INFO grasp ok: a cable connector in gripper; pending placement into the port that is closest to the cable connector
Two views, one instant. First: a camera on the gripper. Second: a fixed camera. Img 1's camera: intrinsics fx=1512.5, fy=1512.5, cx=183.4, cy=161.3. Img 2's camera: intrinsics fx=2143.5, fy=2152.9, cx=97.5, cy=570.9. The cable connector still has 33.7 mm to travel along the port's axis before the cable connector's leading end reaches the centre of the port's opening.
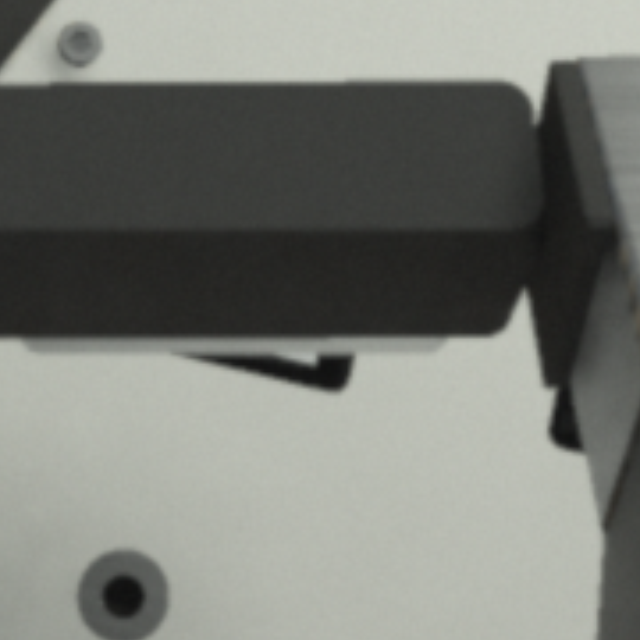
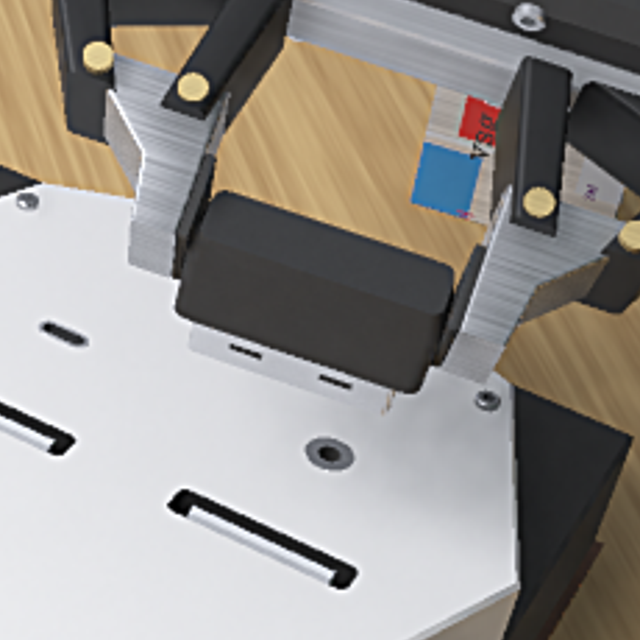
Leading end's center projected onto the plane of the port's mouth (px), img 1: (209, 350)
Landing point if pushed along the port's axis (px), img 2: (253, 524)

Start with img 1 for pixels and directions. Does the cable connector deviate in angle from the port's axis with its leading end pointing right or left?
Right

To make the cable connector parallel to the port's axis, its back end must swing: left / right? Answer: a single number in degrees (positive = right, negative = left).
4

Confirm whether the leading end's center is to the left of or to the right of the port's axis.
Right

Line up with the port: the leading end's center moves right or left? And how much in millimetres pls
Left, 2.1 mm
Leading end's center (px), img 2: (290, 369)
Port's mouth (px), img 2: (262, 538)
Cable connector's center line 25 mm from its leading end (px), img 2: (322, 270)

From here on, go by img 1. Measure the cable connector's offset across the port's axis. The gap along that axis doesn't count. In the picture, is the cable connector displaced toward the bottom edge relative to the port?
Yes

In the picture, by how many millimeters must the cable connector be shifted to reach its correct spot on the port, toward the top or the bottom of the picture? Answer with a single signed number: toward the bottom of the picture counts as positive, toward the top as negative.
-2.8 mm
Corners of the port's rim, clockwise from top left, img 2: (182, 486), (362, 569), (345, 593), (163, 507)
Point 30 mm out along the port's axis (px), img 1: (203, 288)

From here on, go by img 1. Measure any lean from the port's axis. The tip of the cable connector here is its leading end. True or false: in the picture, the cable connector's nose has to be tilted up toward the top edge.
True

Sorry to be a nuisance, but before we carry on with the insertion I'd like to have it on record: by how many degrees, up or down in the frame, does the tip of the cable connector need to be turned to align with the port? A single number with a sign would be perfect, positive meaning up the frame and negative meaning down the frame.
+14°
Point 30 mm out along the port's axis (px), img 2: (295, 401)
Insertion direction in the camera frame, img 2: [-0.12, 0.72, 0.68]

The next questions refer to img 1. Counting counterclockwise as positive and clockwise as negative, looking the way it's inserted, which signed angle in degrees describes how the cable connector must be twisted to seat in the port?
-13°
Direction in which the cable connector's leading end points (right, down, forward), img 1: [0.03, 0.44, 0.90]
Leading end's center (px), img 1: (232, 317)
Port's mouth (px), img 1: (188, 323)

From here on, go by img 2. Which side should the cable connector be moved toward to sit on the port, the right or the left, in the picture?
right

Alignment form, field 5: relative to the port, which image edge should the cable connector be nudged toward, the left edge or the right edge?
Right edge
